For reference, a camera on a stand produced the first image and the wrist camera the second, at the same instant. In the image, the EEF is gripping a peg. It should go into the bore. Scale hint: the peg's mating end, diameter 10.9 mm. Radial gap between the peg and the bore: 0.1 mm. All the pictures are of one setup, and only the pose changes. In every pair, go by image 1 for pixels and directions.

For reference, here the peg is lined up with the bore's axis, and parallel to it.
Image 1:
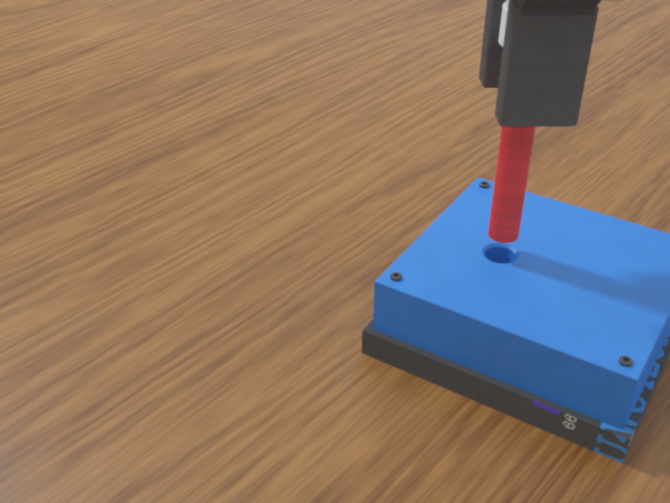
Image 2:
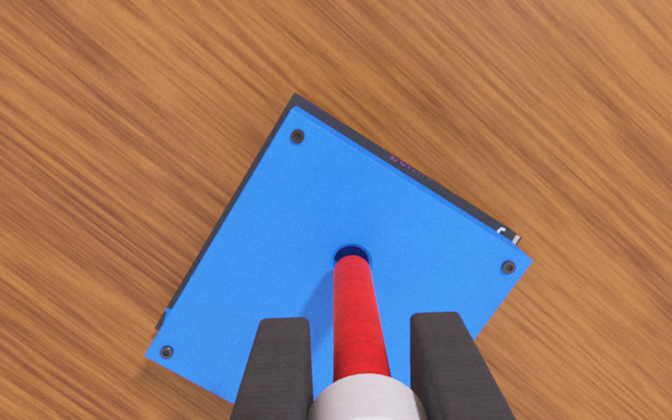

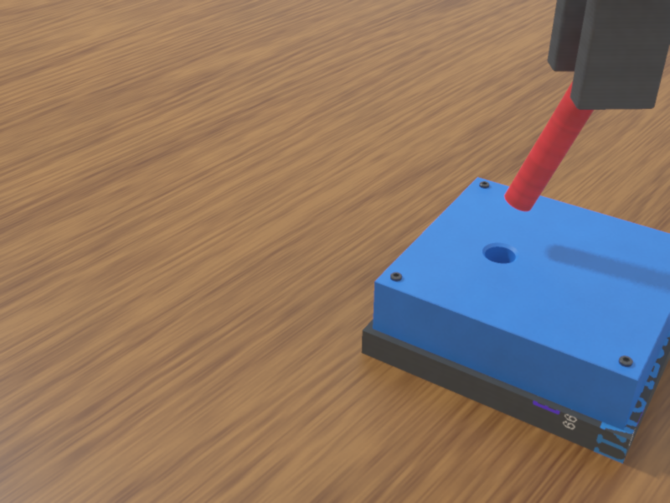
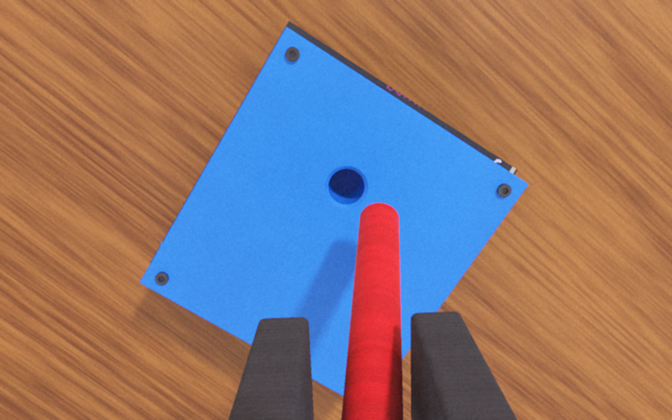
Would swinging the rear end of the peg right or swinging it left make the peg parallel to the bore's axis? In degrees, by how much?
Left, 20 degrees

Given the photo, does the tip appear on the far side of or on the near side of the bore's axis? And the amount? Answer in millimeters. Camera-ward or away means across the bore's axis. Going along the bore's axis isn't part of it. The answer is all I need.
Far side, 9.8 mm
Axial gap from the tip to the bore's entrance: 16.6 mm
